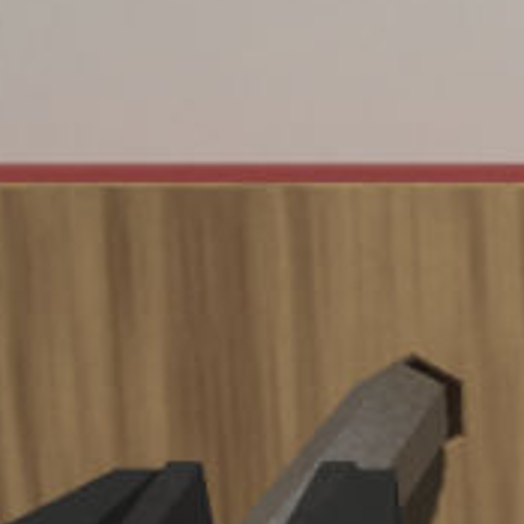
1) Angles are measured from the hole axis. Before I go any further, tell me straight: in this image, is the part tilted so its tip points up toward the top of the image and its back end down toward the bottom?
Yes
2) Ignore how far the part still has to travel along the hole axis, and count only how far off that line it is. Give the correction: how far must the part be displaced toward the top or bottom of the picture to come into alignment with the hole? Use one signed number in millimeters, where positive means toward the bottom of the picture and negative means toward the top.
+0.9 mm
